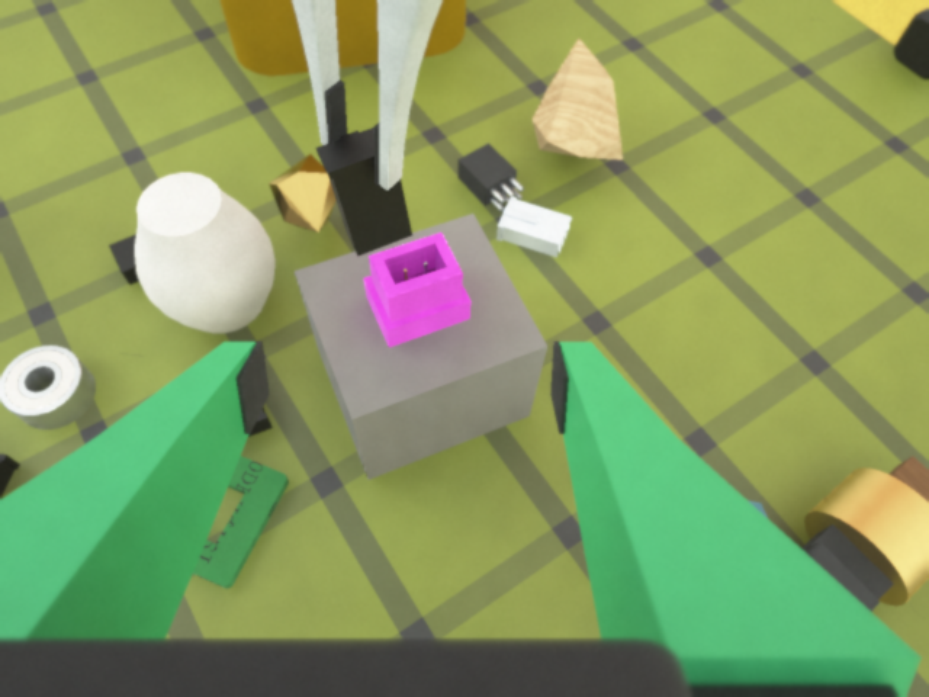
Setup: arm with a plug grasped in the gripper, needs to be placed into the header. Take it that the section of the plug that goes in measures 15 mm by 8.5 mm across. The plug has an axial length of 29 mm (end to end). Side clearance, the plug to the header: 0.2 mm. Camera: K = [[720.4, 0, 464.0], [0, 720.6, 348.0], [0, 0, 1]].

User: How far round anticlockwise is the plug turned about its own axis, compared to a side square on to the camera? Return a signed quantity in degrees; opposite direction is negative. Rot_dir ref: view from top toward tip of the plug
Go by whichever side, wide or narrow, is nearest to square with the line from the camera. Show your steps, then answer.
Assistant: Across its tip, its midline runs from [352, 245] to [406, 225]
Square to the camera, that would run from [351, 242] to [408, 228]
So it's rolled about 9° anticlockwise
So: +9
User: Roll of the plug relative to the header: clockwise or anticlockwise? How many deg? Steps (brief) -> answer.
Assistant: Across its tip, its midline runs from [352, 245] to [406, 225]
Matched to the header, that would run from [352, 245] to [407, 225]
So it's rolled about 0°
So: 0°
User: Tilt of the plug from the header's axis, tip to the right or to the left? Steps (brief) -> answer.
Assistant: Tip at [379, 235]
20 mm back along its center line: [364, 178]
If it were straight, that would be at [373, 181]
The difference has a component of 8.6 px to the left
At about 4.31 px/mm, that's 8.6 / 4.31 = 2.0 mm
Its top leans asin(2.0 / 20) = 6° that way, so its tip points to the right
So: right
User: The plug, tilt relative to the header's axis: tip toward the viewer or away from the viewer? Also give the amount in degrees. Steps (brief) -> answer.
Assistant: If it were straight, the plug would be seen about 39° from end-on
It's seen about 43° from end-on
Its top leans 43 - 39 = 4° away from the viewer, so its tip points toward the viewer
So: toward, 4°
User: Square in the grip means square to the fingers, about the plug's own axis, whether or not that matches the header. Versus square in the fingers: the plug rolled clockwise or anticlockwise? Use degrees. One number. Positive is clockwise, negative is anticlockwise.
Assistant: +28
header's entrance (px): [415, 263]
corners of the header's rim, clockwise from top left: [383, 260], [435, 243], [447, 267], [395, 284]
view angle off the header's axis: 36°
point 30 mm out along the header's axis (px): [411, 189]
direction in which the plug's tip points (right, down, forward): [0.08, 0.54, 0.84]
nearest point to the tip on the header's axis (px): [413, 230]
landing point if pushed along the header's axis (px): [383, 268]
